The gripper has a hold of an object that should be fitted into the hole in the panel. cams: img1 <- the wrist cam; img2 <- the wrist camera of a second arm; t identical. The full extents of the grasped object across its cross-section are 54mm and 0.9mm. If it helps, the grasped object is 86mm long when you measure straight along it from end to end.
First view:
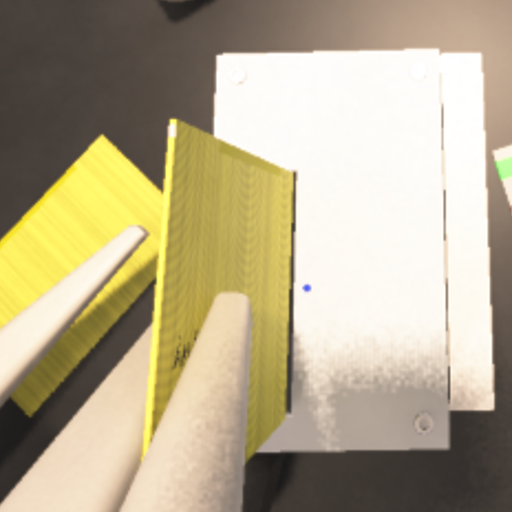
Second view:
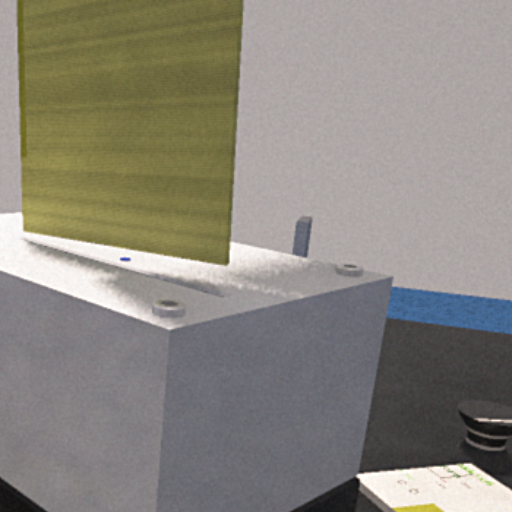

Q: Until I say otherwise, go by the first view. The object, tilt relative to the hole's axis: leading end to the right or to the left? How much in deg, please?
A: 0 deg
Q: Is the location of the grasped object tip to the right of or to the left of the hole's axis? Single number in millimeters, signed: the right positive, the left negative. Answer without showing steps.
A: 0
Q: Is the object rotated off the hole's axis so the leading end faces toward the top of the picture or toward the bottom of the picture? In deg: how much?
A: down, 3 deg
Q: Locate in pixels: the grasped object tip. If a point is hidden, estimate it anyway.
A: (287, 290)
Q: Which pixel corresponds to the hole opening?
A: (290, 288)
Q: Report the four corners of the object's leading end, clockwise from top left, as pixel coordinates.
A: (289, 178), (293, 178), (285, 412), (281, 412)
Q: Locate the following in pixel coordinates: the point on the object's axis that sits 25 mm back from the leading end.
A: (263, 297)
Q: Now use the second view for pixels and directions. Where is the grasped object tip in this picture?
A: (110, 246)
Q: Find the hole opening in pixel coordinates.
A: (109, 262)
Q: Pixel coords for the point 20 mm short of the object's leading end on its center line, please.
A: (111, 130)
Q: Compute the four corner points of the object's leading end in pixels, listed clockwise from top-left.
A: (26, 232), (30, 232), (222, 264), (218, 265)
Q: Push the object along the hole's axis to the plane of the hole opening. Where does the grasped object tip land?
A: (109, 262)
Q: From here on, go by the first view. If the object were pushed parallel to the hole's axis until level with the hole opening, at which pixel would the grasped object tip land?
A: (290, 288)
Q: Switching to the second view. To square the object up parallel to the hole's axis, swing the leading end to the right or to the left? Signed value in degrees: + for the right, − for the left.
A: -2
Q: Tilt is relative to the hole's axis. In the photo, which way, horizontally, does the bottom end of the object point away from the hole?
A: Right
